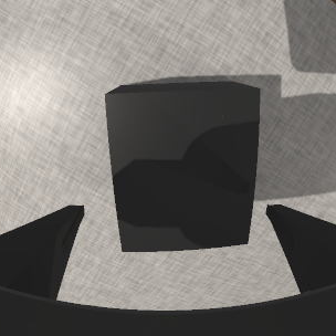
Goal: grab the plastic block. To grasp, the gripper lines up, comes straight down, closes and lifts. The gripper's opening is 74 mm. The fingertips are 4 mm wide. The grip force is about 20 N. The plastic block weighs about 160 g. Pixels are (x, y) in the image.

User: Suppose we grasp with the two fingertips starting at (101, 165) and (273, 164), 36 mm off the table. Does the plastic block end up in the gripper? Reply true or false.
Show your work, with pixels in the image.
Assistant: Way in: clear.
The fingers overlap it by 4 mm from their tips.
Width at the pads: 58 mm
Once gripped, the pads press on it head-on.
Weight: about 160 g
Center of mass: (182, 163), 5 mm horizontally from the middle of where it's gripped
The pads can hold that.
Answer: true
